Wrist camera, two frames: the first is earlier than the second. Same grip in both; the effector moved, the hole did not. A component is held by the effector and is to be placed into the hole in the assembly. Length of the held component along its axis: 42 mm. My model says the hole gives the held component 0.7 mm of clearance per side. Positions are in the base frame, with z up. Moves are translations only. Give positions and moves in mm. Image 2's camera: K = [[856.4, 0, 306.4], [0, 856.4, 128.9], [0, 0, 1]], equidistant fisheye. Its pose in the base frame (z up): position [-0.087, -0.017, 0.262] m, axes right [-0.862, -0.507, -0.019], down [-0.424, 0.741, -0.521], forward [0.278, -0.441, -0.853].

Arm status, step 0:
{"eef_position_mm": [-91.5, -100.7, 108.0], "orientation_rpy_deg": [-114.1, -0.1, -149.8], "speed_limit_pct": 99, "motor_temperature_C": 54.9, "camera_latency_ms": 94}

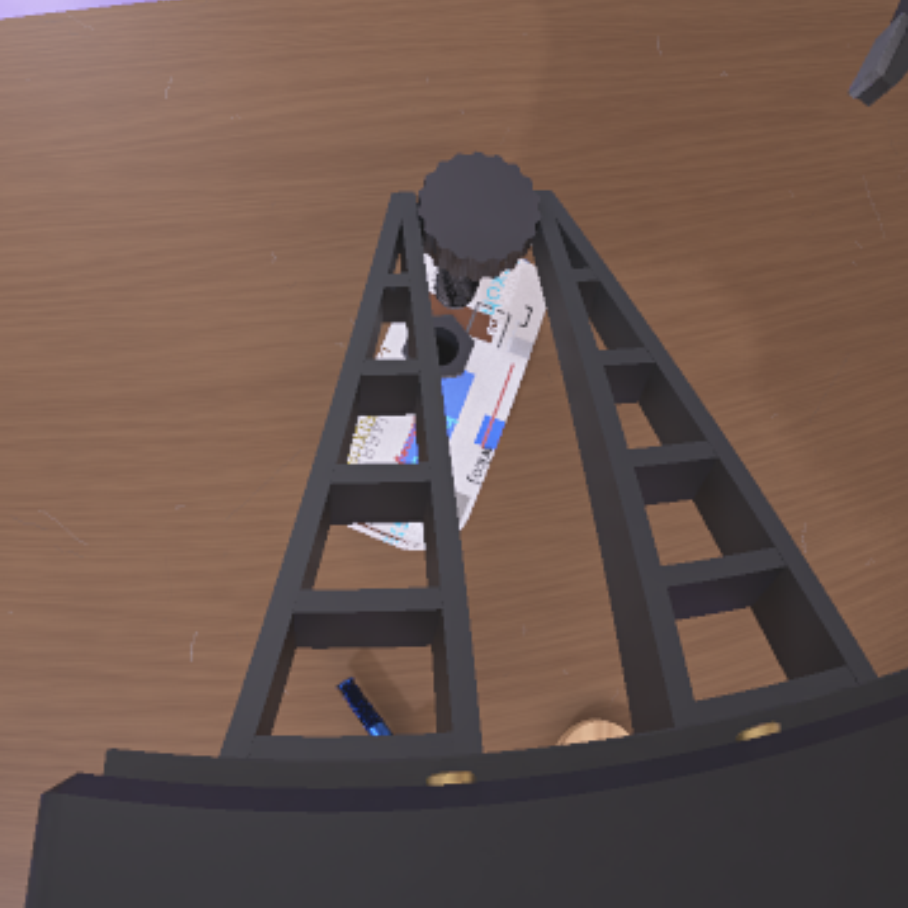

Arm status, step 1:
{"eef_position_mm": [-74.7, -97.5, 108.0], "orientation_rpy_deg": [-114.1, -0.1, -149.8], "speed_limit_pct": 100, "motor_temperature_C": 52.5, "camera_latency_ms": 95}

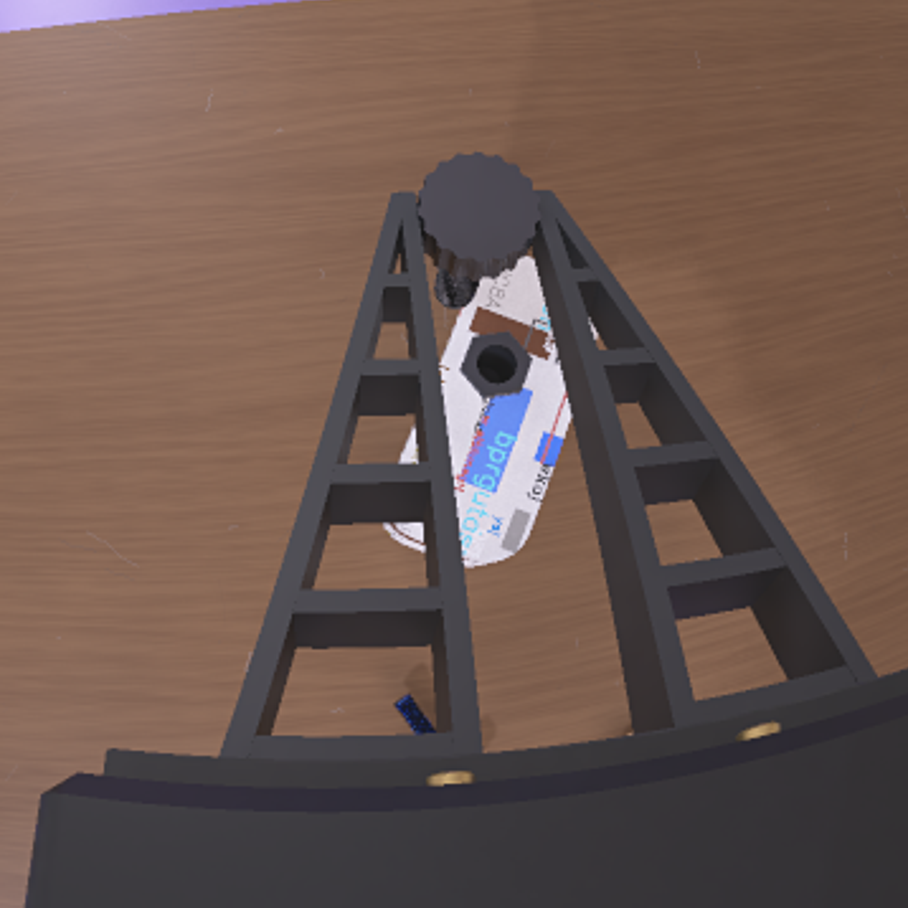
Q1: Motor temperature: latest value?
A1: 52.5 C
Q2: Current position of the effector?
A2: [-74.7, -97.5, 108.0]
